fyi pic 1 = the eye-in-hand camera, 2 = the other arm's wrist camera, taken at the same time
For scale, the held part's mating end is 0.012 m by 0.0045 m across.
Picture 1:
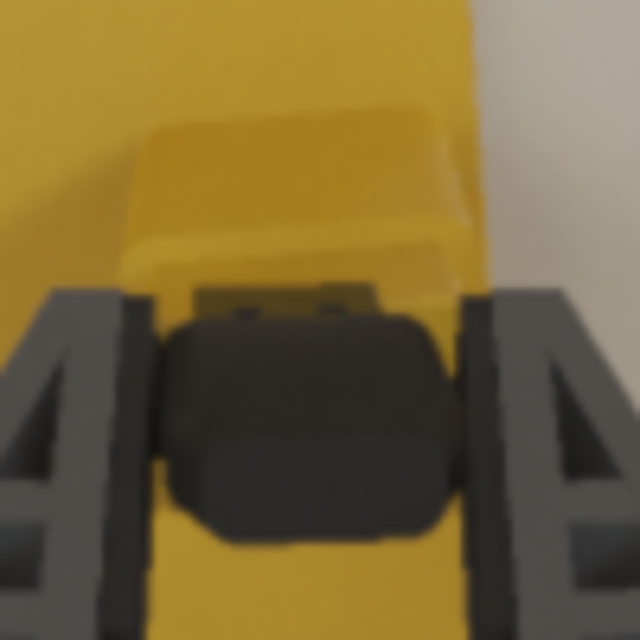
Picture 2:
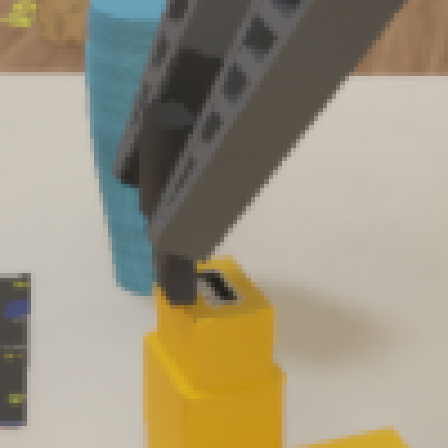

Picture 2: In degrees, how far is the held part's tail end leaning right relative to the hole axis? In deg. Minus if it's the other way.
-1
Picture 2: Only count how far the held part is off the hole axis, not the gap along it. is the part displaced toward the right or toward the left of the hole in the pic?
toward the left
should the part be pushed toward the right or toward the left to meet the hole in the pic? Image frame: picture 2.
toward the right
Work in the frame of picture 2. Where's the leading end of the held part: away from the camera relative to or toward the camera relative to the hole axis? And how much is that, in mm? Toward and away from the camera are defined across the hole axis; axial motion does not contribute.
Toward, 3.4 mm
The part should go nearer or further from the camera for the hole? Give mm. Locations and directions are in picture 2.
Further, 3.4 mm.
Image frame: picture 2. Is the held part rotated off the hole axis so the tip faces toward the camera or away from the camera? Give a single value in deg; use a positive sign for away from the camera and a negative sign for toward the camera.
-3
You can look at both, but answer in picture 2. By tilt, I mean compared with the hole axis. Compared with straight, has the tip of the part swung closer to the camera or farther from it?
closer
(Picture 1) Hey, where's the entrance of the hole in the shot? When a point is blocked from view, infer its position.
(309, 409)
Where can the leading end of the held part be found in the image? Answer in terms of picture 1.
(283, 315)
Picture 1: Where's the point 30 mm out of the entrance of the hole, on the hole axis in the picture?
(321, 600)
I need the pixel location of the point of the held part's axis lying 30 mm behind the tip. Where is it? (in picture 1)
(323, 486)
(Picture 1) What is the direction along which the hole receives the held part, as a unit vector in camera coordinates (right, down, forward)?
[-0.02, -0.08, 1.00]
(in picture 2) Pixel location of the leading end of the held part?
(175, 291)
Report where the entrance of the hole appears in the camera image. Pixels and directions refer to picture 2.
(214, 287)
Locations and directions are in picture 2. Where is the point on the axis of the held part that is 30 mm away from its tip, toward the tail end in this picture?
(170, 118)
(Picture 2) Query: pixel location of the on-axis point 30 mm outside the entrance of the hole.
(215, 120)
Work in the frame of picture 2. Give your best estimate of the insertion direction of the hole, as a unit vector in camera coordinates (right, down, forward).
[-0.06, 0.94, 0.34]
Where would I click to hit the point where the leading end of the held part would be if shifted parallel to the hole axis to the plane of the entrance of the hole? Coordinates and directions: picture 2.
(175, 296)
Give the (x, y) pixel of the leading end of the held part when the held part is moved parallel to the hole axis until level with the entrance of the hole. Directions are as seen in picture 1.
(283, 310)
